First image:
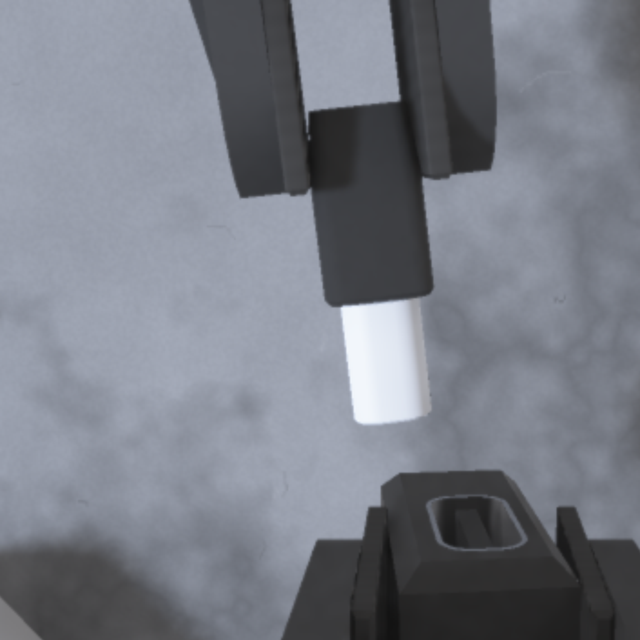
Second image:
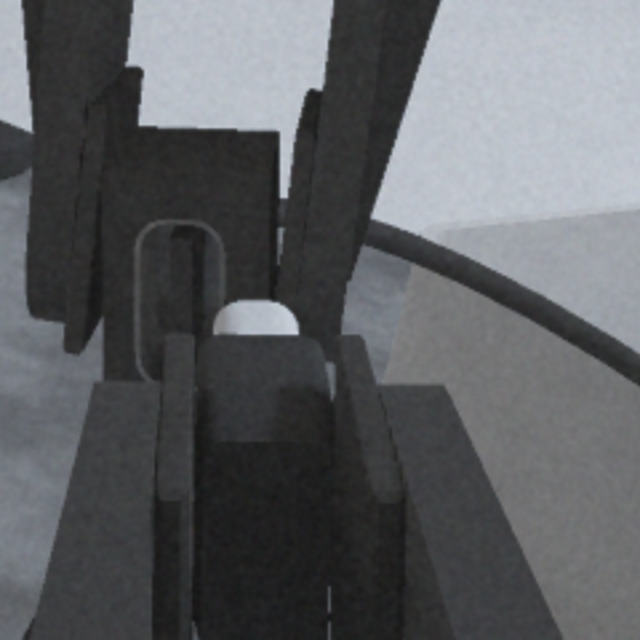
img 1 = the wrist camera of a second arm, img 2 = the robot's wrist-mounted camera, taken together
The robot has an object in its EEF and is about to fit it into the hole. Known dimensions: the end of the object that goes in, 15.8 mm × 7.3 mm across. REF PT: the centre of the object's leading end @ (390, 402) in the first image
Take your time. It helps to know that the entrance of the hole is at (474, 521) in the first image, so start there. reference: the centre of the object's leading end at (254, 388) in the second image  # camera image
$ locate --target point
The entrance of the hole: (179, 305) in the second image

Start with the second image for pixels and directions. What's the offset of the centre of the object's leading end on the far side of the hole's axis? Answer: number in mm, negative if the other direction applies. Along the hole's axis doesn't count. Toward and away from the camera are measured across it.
1
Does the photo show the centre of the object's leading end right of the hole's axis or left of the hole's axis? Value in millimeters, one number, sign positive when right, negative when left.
8
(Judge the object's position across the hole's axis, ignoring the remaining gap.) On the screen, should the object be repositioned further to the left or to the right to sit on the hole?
It should be repositioned further to the left.
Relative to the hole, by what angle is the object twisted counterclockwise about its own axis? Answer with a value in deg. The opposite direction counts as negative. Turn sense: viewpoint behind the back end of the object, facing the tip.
-1
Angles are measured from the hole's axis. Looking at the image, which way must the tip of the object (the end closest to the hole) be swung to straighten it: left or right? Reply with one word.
right
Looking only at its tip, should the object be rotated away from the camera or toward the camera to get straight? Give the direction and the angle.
Toward the camera, 3°
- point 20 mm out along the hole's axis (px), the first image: (473, 319)
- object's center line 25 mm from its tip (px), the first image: (360, 148)
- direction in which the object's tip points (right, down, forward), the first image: [0.11, 0.98, 0.15]
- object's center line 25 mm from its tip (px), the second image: (264, 530)
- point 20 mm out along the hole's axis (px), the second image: (148, 398)
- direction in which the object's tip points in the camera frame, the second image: [0.02, -0.14, 0.99]
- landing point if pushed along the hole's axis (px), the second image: (263, 335)
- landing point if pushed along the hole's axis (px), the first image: (392, 516)
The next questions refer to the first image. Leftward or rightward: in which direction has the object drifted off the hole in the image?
Leftward
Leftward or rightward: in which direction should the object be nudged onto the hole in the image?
Rightward
